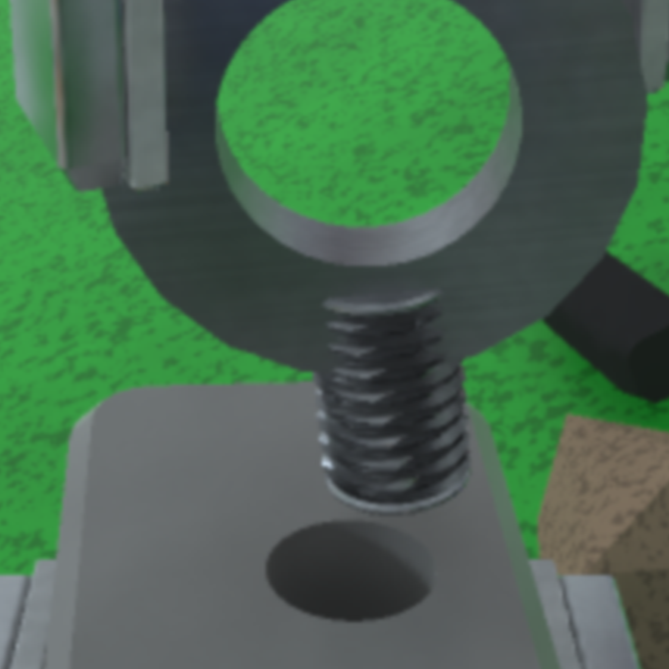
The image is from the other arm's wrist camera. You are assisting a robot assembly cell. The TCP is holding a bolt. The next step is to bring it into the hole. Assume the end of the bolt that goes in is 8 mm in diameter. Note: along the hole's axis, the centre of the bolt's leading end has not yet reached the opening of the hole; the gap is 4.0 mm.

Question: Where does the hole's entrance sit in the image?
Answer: (351, 568)
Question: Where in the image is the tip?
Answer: (397, 477)
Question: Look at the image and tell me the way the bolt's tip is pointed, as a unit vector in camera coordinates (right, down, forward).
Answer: [0.09, 0.95, 0.30]
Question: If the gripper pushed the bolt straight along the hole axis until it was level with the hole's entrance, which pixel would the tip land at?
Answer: (396, 543)
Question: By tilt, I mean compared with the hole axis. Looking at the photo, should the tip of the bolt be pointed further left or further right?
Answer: It should be pointed further left.
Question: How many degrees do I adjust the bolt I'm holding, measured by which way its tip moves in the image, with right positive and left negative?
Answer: -5°
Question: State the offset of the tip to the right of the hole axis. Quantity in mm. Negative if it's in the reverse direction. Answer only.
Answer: 2.4
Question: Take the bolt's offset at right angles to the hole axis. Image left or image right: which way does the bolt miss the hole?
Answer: Image right
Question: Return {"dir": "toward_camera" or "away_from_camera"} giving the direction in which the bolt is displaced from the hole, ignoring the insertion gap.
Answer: {"dir": "away_from_camera"}
